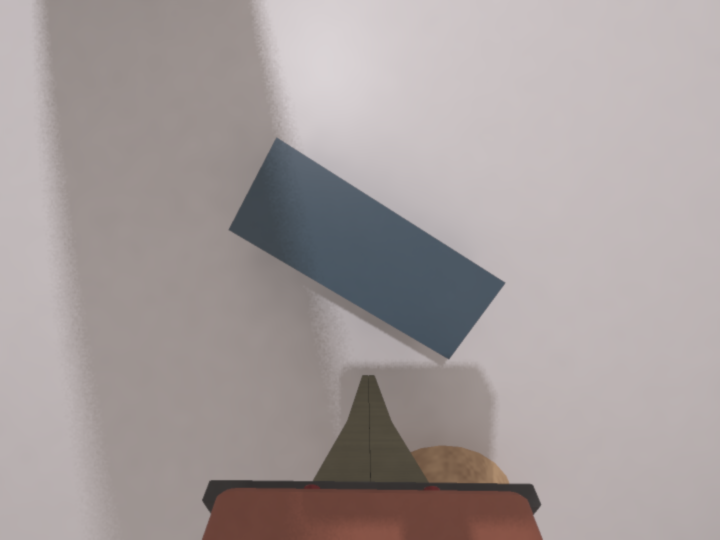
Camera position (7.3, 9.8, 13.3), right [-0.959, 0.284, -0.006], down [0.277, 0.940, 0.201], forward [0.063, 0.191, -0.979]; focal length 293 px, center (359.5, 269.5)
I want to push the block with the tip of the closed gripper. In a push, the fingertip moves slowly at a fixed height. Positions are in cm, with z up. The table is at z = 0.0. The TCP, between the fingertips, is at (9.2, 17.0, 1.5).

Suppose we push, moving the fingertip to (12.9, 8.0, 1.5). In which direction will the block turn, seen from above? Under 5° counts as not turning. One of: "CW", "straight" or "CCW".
straight
